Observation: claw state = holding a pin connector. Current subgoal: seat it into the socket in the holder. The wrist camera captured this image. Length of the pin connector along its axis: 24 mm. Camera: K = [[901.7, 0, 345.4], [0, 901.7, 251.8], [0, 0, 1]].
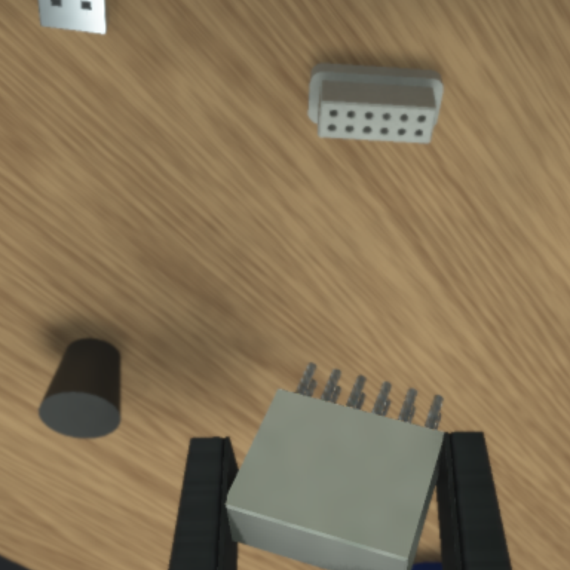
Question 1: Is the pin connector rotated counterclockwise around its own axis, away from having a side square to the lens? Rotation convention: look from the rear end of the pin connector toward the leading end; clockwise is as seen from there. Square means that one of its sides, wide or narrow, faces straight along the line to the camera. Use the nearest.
yes

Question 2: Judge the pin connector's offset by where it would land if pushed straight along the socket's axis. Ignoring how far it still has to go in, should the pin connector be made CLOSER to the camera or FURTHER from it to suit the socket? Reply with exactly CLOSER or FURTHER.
FURTHER

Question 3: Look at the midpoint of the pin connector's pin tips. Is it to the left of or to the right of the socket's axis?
left

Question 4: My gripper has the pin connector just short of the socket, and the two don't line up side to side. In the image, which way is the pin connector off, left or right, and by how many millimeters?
Left, 3.3 mm

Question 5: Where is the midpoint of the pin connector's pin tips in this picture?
(374, 389)

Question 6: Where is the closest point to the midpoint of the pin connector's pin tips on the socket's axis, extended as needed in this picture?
(401, 430)

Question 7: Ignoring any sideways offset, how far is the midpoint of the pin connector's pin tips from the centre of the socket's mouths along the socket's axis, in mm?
71.8 mm

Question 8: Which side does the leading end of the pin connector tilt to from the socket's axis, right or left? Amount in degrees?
right, 19°

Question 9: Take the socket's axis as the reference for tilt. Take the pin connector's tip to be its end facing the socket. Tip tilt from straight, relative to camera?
3° away from the camera.

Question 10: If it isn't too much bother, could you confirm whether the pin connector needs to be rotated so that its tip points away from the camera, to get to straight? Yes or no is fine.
No

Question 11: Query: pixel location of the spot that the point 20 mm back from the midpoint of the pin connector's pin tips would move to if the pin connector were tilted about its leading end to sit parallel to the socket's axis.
(381, 527)

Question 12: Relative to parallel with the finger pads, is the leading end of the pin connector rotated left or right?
right

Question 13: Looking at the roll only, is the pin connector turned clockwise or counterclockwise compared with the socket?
counterclockwise

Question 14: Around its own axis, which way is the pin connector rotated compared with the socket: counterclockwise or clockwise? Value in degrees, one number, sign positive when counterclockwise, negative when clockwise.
6

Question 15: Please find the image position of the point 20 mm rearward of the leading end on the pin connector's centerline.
(325, 517)

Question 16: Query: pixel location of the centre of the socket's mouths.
(376, 123)

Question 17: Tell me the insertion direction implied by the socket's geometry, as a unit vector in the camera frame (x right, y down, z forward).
[-0.02, -0.71, 0.71]

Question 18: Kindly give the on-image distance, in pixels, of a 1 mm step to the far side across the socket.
4.1

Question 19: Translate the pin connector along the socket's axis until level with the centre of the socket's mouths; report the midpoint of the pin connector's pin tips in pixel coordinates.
(356, 82)
